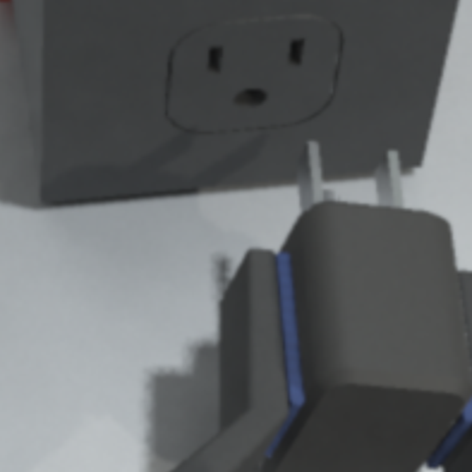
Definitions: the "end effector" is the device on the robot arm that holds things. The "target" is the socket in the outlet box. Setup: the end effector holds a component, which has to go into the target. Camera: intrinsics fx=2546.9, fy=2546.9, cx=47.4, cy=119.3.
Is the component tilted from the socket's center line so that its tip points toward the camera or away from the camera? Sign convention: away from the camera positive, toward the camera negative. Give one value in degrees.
1

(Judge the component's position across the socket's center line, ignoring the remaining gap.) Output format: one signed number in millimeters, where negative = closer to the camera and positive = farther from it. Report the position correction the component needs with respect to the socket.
-7.5

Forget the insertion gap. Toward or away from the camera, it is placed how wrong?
Too far away from the camera

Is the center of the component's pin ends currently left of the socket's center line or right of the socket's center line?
Right

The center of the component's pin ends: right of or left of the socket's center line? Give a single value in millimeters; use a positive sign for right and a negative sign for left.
9.3

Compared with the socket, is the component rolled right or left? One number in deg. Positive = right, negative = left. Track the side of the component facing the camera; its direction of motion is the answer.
12

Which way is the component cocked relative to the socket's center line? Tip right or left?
Right
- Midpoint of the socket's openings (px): [253, 76]
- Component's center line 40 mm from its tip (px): [360, 400]
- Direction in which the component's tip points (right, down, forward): [-0.02, -0.81, 0.58]
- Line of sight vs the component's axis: 56°
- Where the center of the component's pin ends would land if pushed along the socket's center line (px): [316, 90]
